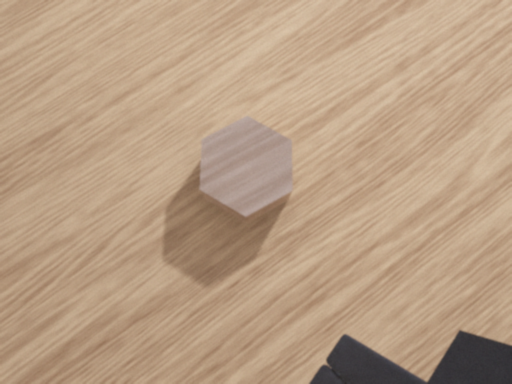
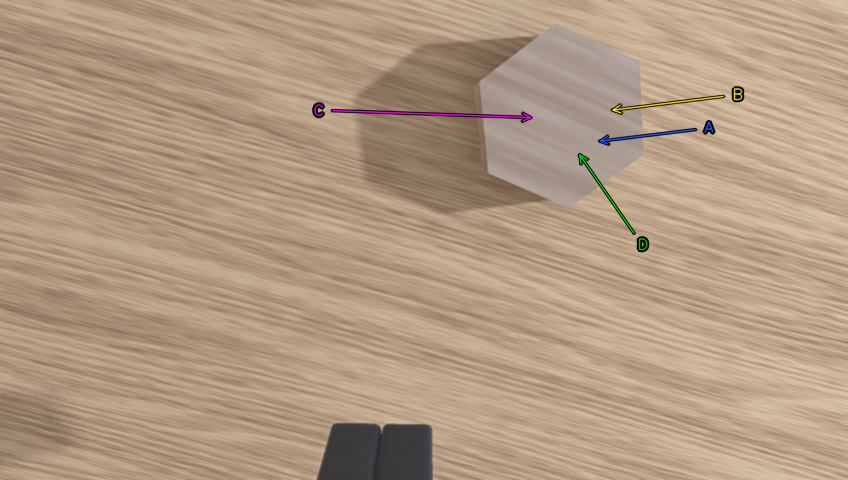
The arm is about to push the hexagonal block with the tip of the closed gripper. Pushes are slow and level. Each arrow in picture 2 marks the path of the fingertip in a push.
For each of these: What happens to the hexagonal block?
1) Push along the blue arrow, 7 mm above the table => It slides, and turns clockwise by about 10° (seen from above).
